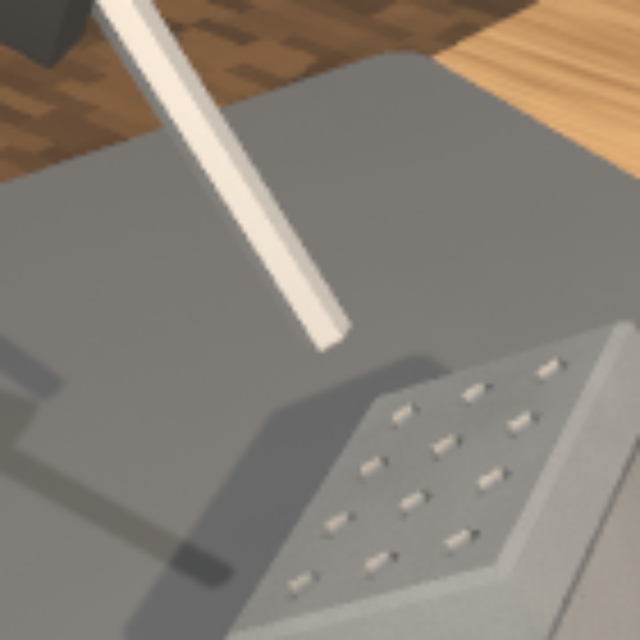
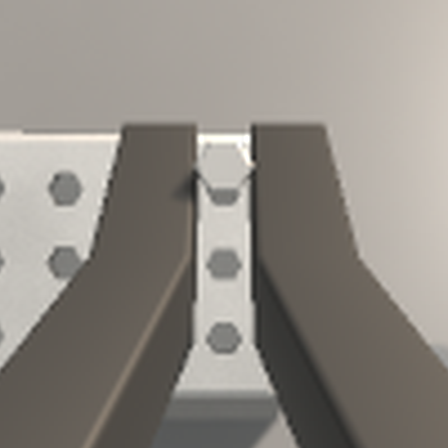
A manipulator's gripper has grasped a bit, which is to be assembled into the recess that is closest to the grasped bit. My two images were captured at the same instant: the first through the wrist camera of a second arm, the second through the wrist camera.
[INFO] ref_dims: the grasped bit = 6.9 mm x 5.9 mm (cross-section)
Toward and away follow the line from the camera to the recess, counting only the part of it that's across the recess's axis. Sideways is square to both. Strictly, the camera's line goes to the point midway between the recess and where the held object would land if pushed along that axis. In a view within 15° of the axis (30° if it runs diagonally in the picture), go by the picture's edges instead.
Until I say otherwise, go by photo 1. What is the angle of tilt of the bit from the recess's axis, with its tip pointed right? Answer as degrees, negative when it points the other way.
0

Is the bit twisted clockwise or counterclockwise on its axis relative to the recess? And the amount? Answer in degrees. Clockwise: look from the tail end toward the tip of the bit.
Hard to tell from this view: somewhere between 25° clockwise and 5° counterclockwise. I'd look again from closer, or from another side.

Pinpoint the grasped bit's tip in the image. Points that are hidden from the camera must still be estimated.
[330, 339]

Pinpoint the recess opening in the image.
[459, 543]

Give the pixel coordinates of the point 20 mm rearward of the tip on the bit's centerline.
[246, 206]

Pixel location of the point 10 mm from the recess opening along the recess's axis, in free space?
[423, 487]

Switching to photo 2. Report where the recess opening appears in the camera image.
[224, 190]

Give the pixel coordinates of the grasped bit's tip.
[223, 184]

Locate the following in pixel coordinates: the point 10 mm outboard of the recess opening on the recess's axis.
[224, 188]

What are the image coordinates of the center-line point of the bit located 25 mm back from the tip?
[223, 179]

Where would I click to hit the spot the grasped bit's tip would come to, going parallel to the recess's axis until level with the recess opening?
[223, 190]

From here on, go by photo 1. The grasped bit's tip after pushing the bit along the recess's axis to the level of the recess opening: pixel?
[459, 543]

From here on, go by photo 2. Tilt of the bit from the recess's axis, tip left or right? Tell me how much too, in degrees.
0°

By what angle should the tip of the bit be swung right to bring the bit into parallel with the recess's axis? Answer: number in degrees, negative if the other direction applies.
0
